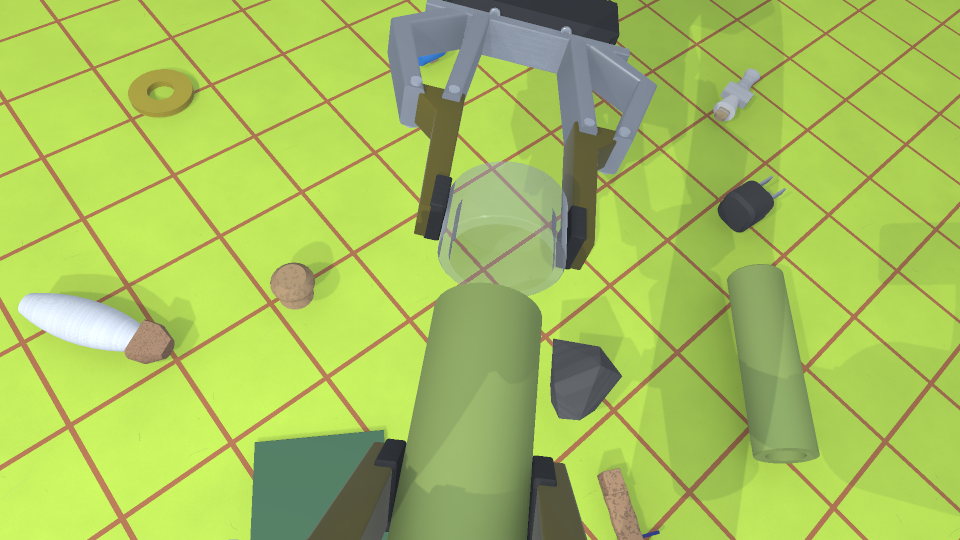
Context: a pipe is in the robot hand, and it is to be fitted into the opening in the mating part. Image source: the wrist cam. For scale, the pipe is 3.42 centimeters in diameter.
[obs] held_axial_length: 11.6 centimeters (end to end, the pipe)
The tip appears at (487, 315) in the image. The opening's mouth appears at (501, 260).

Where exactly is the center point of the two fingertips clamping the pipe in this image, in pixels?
(466, 479)
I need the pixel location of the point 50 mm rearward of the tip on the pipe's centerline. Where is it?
(466, 471)
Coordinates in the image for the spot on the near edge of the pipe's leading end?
(491, 283)
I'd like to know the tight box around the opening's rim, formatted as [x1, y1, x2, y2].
[448, 224, 554, 292]
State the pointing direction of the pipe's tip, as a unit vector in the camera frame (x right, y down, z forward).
[0.12, -0.78, 0.62]
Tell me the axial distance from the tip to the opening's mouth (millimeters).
23 mm
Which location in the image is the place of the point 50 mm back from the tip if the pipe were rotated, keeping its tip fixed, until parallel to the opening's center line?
(468, 471)
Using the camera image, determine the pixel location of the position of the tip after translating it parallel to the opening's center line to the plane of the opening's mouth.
(494, 260)
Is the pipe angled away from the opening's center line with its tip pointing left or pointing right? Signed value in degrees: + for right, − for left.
1
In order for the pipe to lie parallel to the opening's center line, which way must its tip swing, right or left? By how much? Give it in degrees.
left, 1°
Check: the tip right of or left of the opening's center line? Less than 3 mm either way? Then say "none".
none
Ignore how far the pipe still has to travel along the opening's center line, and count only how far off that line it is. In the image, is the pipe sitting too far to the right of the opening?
No
